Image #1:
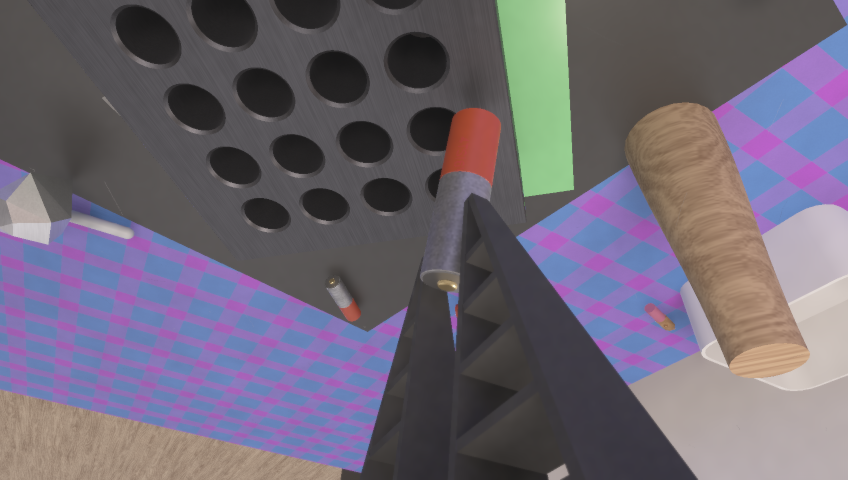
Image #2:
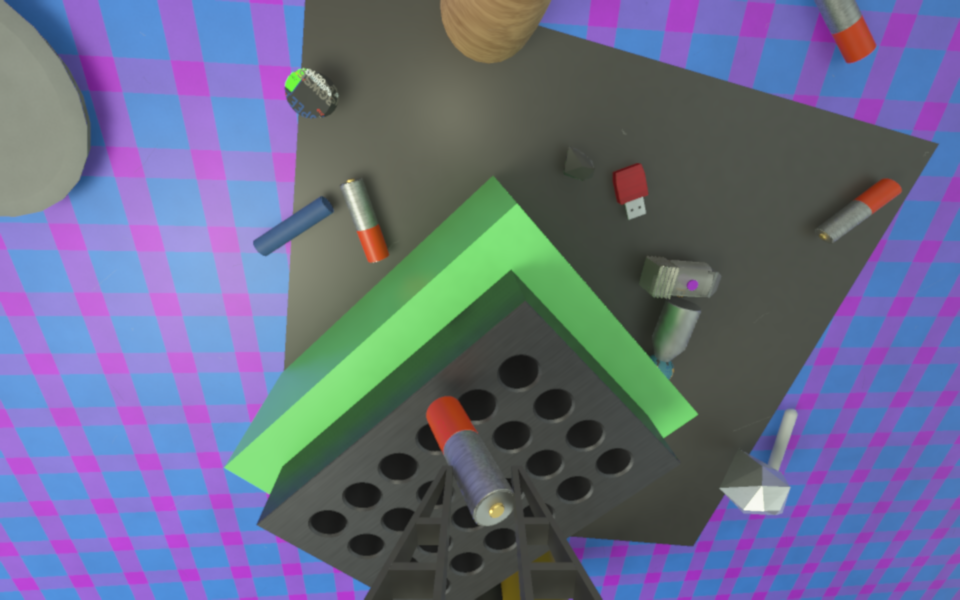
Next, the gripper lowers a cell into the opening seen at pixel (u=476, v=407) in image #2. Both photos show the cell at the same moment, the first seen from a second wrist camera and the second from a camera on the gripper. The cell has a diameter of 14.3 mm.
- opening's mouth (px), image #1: (436, 132)
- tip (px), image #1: (476, 123)
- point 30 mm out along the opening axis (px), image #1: (432, 197)
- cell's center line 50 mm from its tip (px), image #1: (447, 282)
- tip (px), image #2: (443, 410)
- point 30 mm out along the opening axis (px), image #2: (483, 459)
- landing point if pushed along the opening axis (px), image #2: (443, 397)
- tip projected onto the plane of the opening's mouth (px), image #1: (476, 106)
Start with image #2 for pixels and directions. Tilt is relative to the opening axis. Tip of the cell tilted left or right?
Left
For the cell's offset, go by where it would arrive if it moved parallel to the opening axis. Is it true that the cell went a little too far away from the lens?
No
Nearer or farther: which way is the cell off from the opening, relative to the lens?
Nearer
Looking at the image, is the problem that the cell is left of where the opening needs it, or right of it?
It's left of it.
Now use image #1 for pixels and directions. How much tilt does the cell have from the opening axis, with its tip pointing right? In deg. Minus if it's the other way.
9
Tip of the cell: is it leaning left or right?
Right.
